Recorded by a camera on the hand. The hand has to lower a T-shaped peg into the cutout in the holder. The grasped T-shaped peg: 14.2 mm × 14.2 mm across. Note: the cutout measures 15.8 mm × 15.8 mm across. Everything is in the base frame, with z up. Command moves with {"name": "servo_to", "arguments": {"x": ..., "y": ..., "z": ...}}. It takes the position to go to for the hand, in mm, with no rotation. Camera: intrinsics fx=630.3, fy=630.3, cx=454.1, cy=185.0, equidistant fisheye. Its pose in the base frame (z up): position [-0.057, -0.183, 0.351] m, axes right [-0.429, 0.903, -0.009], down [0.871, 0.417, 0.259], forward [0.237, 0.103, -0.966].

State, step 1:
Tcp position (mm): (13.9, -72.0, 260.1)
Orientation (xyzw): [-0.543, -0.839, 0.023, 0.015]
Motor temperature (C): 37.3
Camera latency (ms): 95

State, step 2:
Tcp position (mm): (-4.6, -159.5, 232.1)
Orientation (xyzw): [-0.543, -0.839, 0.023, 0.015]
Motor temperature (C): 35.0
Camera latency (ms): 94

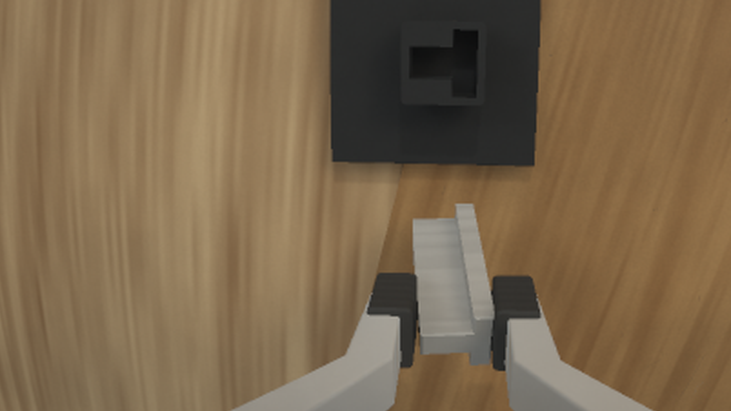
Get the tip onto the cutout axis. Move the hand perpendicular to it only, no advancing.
{"name": "servo_to", "arguments": {"x": -39.8, "y": -175.8, "z": 232.1}}

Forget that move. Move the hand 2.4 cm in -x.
{"name": "servo_to", "arguments": {"x": -28.6, "y": -159.5, "z": 232.1}}

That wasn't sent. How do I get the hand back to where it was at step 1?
{"name": "servo_to", "arguments": {"x": 13.9, "y": -72.0, "z": 260.1}}
